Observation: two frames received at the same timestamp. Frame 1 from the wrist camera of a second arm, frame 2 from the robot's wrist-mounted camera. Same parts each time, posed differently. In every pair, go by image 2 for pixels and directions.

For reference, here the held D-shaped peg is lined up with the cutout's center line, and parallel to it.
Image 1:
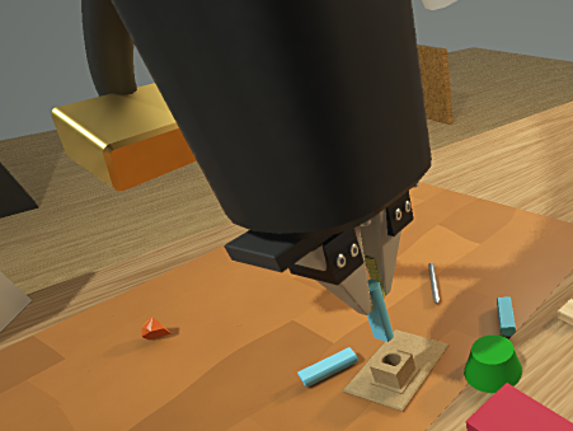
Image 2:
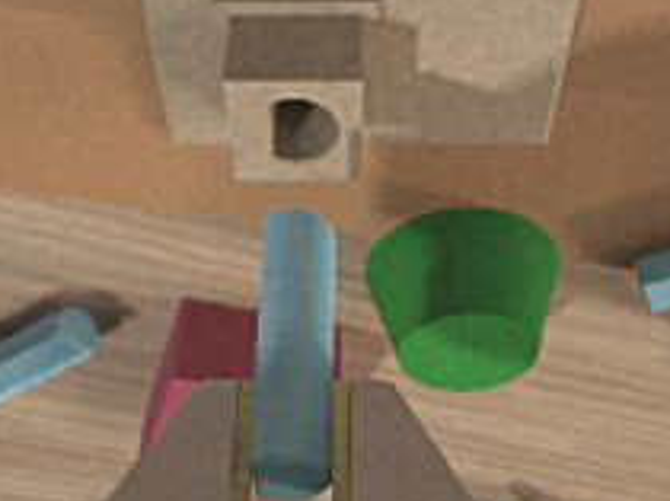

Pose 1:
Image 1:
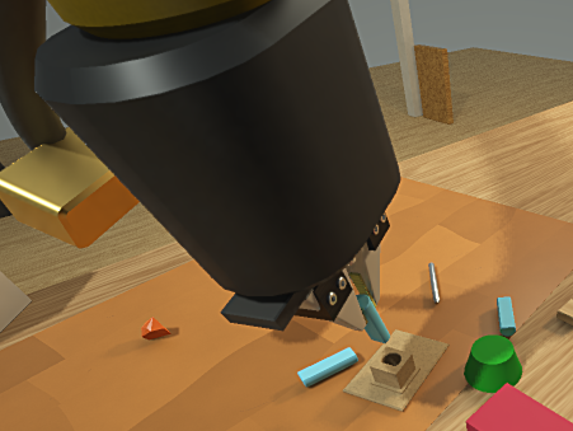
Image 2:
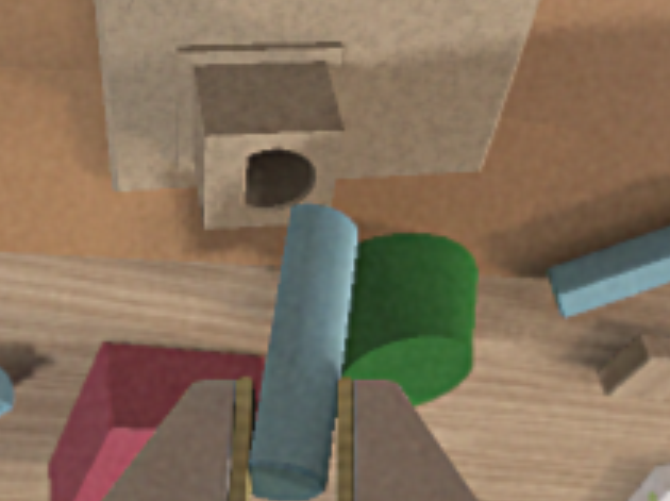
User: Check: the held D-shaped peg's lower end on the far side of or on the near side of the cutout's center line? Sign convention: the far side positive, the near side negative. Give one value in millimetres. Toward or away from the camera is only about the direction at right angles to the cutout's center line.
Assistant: -4.4
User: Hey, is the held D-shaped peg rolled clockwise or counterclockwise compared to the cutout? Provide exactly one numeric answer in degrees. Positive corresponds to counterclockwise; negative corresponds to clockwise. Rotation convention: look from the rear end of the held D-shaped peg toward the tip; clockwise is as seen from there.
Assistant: 3
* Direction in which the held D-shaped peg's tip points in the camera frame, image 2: [0.10, -0.87, 0.49]
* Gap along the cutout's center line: 12.3 mm
